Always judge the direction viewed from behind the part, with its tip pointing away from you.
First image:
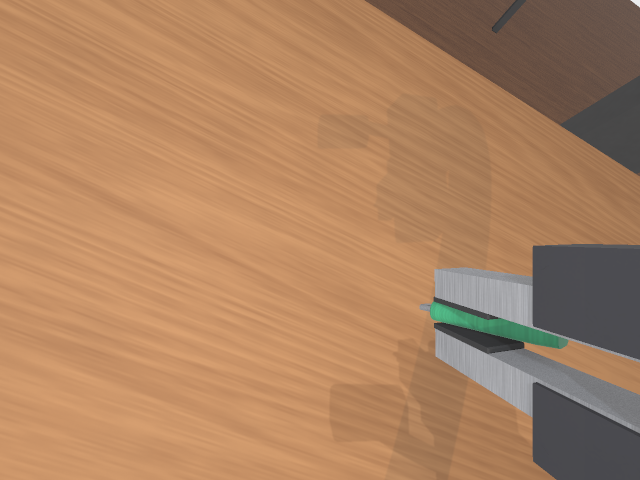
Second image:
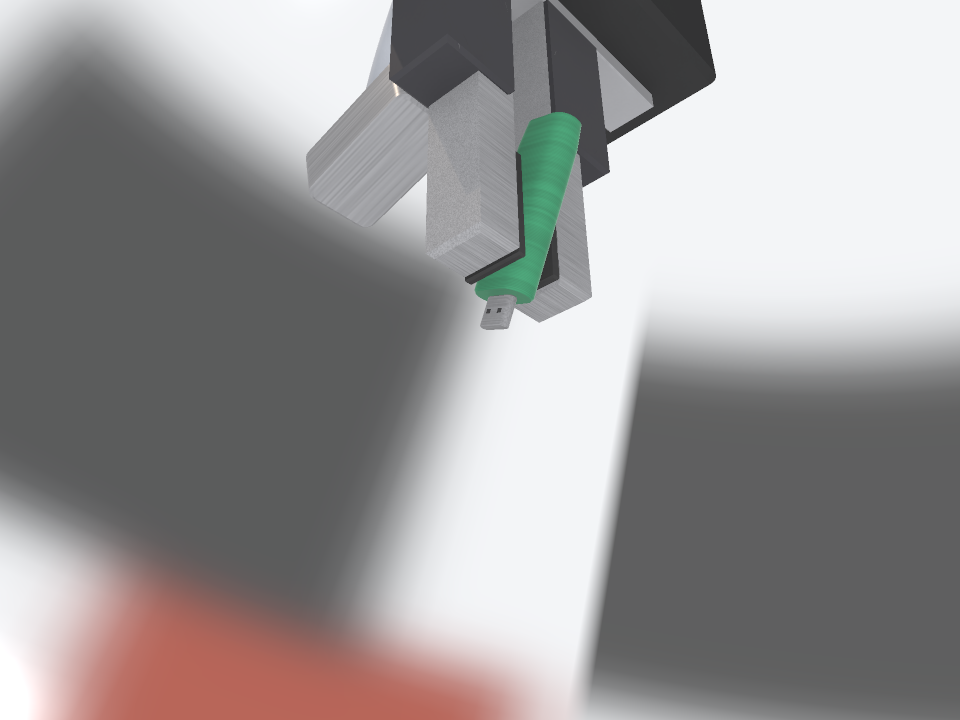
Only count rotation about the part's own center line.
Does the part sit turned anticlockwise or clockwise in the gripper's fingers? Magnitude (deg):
6 degrees clockwise
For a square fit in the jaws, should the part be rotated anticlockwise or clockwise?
Anticlockwise
